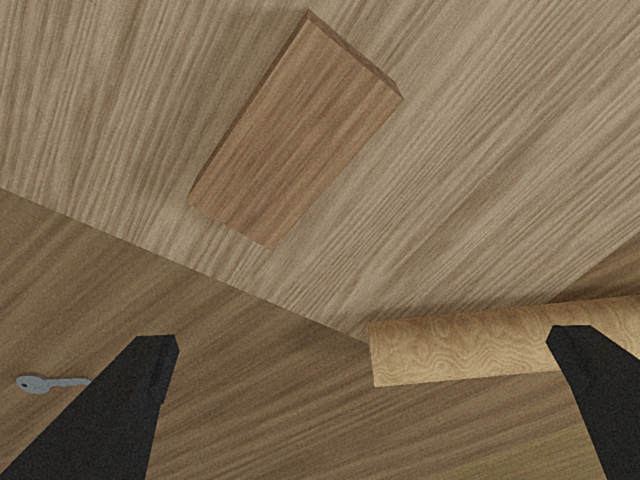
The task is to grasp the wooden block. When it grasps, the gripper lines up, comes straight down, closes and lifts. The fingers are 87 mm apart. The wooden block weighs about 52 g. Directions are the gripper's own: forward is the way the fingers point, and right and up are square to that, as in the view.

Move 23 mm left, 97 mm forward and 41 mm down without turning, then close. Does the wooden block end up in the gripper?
No.

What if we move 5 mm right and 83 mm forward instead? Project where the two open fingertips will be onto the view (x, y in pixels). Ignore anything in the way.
(244, 174) and (466, 169)

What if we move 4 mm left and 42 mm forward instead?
(197, 236) and (473, 230)
